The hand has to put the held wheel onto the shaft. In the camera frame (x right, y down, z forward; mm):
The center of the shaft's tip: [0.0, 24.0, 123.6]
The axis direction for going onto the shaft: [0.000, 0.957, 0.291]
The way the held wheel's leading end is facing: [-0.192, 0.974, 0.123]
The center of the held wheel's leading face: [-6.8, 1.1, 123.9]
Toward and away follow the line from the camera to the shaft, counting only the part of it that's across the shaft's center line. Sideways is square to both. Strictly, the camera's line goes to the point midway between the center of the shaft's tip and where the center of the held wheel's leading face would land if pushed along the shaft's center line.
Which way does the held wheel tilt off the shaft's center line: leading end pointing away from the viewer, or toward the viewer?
Toward
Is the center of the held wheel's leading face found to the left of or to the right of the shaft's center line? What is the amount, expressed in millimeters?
7 mm left
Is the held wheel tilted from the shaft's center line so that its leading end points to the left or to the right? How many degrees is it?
11° left
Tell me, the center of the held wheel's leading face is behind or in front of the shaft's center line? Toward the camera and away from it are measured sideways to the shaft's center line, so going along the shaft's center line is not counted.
Behind
